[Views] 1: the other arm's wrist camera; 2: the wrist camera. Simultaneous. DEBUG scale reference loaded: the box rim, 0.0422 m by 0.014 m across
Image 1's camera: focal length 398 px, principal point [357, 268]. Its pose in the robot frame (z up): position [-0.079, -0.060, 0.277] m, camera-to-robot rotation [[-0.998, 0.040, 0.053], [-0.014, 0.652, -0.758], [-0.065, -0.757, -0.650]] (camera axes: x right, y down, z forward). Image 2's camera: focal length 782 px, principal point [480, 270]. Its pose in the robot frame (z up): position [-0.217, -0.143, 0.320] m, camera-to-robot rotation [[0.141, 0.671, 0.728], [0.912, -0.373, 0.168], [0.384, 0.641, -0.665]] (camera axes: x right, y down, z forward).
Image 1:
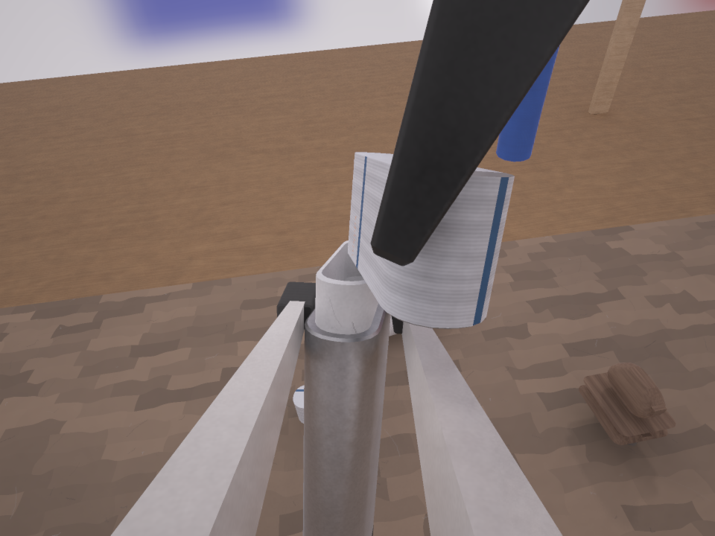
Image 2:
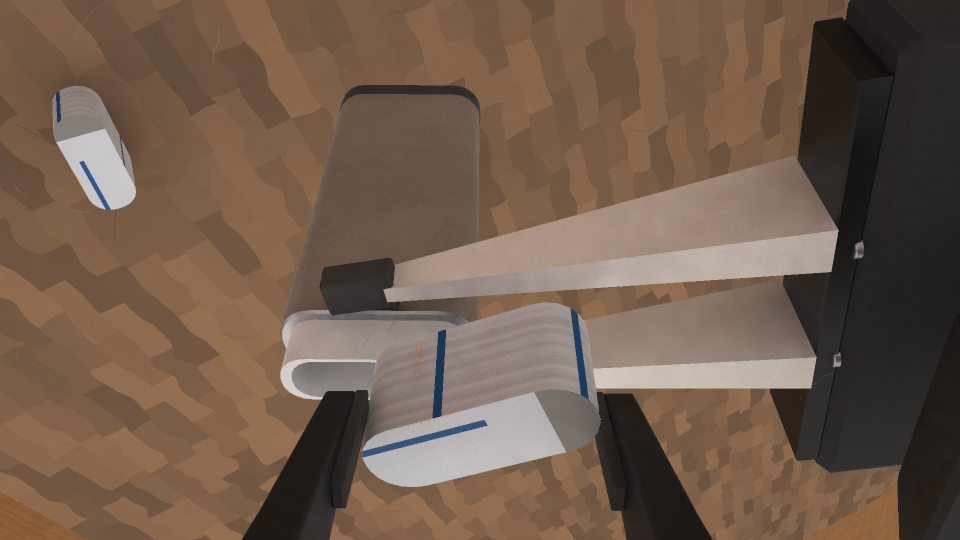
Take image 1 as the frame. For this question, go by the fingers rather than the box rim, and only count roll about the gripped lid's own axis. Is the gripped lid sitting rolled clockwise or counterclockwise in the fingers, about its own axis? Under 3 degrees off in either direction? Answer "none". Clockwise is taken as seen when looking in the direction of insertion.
counterclockwise
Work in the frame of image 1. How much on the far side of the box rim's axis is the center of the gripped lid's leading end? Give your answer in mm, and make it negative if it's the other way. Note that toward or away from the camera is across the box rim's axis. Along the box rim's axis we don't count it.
-26
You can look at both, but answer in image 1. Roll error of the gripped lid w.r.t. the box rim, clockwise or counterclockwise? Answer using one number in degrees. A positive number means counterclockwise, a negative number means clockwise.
22
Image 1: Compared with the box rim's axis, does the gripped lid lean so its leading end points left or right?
left
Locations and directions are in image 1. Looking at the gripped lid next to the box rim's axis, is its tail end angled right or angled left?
right
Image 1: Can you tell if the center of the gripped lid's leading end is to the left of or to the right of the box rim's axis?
right
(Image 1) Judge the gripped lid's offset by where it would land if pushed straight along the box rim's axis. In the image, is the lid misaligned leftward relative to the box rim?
No
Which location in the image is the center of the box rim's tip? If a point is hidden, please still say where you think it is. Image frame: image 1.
[356, 258]
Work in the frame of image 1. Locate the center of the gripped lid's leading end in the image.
[404, 276]
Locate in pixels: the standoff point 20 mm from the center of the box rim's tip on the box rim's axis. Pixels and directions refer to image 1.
[360, 184]
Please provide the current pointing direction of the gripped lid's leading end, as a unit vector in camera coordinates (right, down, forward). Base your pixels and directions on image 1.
[-0.08, 0.94, 0.32]
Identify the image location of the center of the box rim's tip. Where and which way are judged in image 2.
[373, 380]
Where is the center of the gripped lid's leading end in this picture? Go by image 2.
[479, 352]
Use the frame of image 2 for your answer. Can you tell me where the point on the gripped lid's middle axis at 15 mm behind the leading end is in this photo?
[479, 407]
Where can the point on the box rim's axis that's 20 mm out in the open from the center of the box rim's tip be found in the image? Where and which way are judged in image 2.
[362, 453]
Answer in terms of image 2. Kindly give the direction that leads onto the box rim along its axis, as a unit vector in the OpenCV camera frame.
[0.01, -0.66, 0.75]
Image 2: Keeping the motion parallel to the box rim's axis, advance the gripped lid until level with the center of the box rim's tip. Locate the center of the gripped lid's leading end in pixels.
[479, 337]
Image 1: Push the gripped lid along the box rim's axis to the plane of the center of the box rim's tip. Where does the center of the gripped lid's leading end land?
[402, 297]
